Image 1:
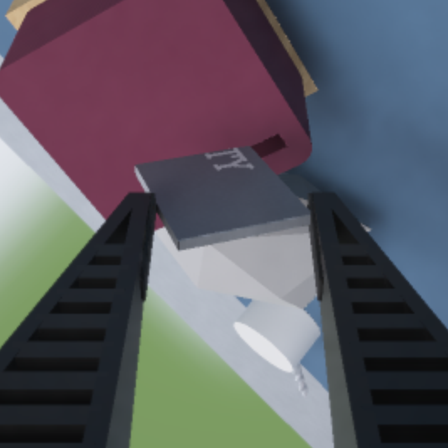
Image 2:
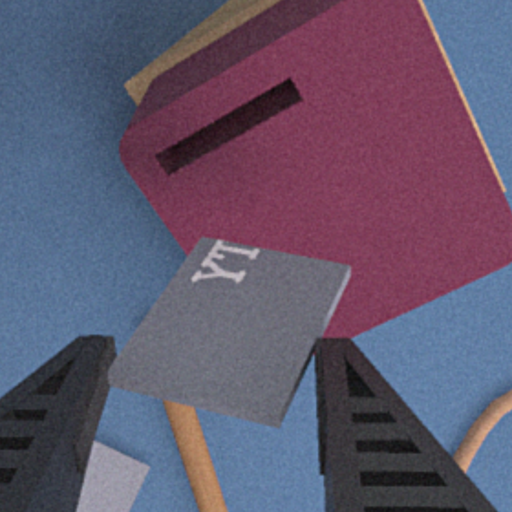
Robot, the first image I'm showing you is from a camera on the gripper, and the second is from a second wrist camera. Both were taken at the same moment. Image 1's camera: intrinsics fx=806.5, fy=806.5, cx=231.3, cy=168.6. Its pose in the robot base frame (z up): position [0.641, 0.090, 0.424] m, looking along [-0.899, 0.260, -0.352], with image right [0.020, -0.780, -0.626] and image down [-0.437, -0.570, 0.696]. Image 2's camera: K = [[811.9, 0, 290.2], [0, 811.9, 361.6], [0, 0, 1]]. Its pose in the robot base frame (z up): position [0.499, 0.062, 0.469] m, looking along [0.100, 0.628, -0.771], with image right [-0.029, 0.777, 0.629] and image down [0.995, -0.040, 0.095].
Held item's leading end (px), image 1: x=193, y=159
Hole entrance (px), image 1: x=233, y=164
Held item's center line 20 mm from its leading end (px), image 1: x=224, y=201
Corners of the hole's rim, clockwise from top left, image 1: x=180, y=180, x=278, y=134, x=287, y=146, x=189, y=192
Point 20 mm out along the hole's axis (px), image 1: x=233, y=219
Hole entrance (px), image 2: x=226, y=128
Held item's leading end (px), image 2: x=275, y=255
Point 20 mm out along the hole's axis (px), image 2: x=217, y=174
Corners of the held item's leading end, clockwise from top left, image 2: x=202, y=235, x=350, y=264, x=350, y=275, x=203, y=246
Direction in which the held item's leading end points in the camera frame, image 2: [0.33, -0.67, 0.67]
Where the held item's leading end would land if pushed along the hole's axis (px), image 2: x=276, y=208
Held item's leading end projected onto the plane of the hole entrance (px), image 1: x=196, y=112
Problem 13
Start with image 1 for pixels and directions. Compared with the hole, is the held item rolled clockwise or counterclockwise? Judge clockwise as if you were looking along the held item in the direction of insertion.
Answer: Clockwise
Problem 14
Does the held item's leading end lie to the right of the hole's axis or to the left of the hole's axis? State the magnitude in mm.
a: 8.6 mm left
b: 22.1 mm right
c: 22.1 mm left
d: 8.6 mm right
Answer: a
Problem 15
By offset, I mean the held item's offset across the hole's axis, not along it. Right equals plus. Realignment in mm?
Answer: 8.6 mm
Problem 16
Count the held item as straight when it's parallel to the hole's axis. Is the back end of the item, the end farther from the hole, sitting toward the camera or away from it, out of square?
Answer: Toward the camera
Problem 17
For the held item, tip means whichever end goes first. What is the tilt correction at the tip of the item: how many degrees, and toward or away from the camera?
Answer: 12° toward the camera
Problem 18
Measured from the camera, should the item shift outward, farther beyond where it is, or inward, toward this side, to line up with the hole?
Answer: Outward
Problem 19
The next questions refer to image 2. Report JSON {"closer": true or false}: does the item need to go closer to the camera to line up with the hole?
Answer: {"closer": true}
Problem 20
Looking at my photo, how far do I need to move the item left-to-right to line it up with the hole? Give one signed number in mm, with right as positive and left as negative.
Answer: -9.7 mm
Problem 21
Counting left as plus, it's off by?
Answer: -9.7 mm
